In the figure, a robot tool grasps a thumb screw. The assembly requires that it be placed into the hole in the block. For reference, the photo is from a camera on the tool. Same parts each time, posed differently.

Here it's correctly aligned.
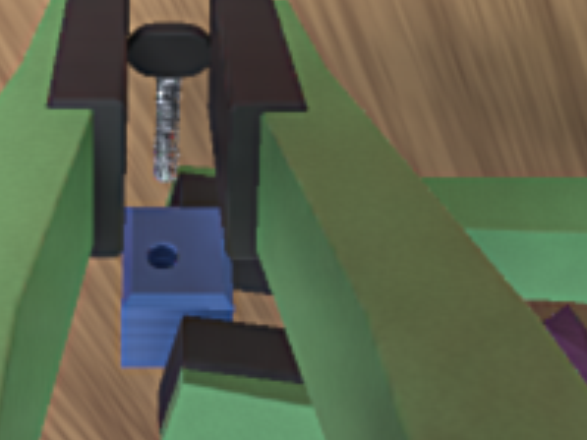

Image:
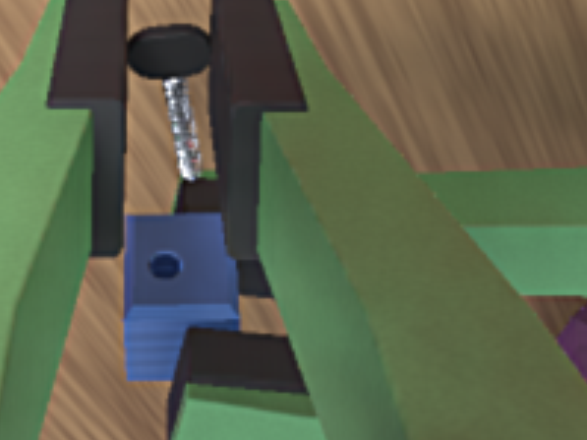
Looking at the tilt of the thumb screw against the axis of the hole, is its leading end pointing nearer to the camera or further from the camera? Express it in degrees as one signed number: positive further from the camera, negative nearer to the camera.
1.4
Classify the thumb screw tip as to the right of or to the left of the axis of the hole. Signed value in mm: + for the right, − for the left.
4.6
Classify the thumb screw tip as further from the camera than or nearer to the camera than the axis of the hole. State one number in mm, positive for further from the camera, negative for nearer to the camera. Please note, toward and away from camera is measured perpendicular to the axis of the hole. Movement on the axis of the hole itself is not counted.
6.8
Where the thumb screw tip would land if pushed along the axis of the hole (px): [191, 230]
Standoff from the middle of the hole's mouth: 14.7 mm

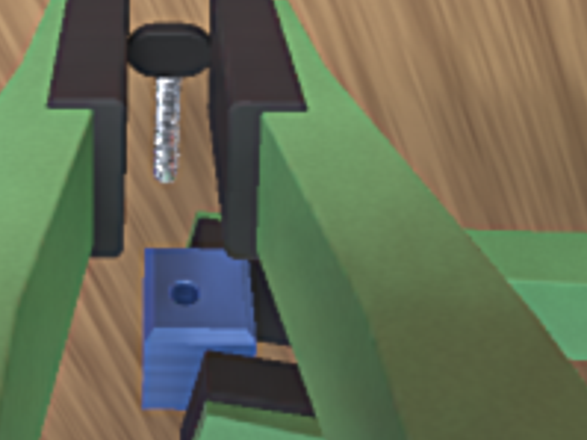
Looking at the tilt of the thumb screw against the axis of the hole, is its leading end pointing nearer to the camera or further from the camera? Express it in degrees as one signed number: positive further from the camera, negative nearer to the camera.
6.4
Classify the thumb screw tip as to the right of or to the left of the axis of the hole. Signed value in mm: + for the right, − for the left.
-4.1
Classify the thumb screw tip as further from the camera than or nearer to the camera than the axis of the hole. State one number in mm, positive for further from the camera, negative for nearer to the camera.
-0.8
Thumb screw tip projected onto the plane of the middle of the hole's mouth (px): [160, 294]
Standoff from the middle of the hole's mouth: 26.3 mm

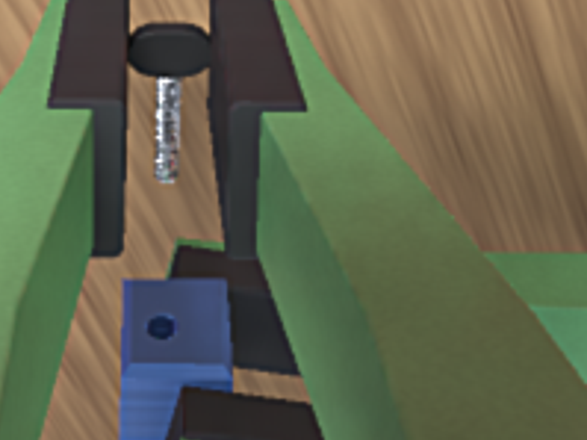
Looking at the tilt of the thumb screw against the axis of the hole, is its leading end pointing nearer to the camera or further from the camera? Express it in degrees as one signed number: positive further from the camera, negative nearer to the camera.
4.7
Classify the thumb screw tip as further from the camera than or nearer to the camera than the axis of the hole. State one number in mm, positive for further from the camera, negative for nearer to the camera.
3.5
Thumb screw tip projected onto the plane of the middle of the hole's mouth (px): [162, 309]
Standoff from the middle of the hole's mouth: 30.1 mm

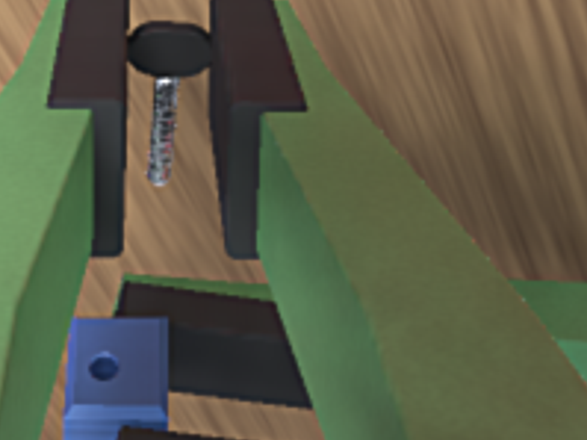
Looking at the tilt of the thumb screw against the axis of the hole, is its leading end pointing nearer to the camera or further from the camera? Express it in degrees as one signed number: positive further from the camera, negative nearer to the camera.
-0.2
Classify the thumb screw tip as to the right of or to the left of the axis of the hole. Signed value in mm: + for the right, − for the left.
8.9
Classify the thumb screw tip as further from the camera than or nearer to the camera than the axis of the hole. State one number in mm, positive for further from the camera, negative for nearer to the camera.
-0.7
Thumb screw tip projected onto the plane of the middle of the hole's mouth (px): [152, 370]
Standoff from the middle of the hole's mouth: 48.8 mm

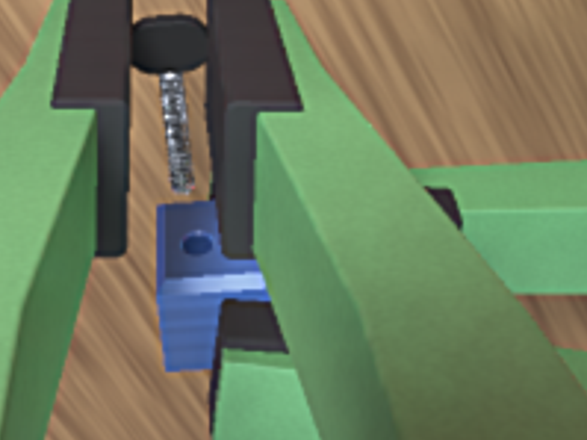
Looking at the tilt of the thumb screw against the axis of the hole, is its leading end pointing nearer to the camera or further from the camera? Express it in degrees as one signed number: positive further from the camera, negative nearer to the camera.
0.0
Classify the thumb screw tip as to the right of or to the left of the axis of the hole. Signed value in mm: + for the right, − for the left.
-1.4
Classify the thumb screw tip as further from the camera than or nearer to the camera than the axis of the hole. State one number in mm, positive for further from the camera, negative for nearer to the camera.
0.9
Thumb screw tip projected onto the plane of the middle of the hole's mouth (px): [188, 240]
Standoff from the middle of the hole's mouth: 10.7 mm

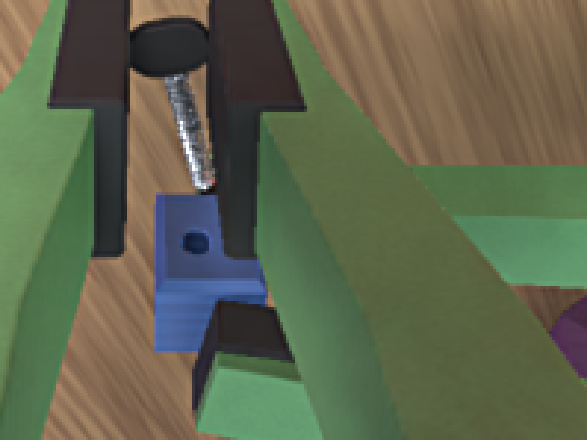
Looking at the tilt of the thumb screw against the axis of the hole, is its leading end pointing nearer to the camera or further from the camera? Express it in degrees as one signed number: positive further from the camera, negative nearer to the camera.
-5.2
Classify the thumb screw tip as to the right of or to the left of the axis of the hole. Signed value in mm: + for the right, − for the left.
0.7
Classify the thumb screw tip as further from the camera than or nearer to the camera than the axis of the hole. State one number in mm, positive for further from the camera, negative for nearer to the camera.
-4.7
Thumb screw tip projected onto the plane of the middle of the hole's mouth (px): [198, 264]
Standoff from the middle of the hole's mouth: 20.1 mm

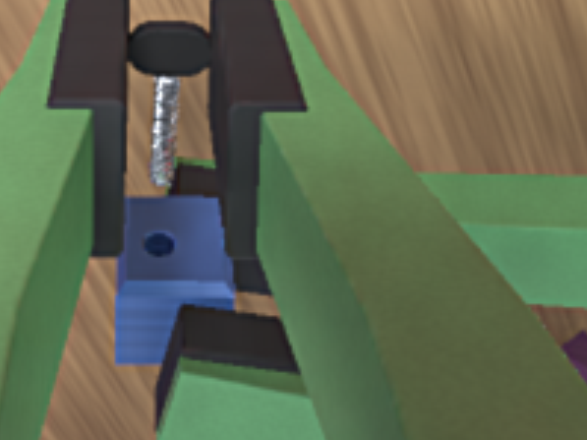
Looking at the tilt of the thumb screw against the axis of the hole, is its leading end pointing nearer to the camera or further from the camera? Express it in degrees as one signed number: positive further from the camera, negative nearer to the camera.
1.1
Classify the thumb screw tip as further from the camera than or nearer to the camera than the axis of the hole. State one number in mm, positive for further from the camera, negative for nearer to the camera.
4.4
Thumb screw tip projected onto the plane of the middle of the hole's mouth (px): [159, 222]
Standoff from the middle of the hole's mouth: 9.9 mm
